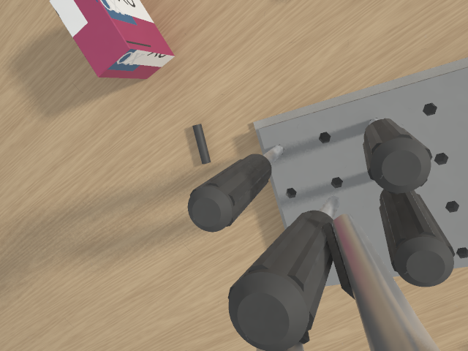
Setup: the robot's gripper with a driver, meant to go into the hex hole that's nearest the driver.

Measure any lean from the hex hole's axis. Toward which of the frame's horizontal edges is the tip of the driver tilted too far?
Toward the bottom edge
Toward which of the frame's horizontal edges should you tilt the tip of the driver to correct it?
Toward the top edge
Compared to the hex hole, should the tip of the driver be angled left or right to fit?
Left.
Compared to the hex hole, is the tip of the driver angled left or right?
Right.
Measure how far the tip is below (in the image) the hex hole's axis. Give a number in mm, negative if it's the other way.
0
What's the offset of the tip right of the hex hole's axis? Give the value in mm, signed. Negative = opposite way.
0
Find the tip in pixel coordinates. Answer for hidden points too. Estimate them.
[333, 201]
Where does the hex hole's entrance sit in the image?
[336, 182]
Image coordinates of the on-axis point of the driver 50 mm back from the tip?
[322, 220]
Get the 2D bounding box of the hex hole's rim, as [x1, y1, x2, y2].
[331, 177, 342, 188]
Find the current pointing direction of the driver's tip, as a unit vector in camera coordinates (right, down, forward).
[0.33, -0.09, 0.94]
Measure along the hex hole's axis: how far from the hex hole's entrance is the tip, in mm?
Unclear from nearly end-on: probably 39 to 66 mm. A look from the side would help.
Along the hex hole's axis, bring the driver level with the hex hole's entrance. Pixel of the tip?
[336, 182]
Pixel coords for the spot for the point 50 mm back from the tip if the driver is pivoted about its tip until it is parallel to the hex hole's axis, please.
[328, 234]
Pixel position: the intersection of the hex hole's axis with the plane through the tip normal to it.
[333, 201]
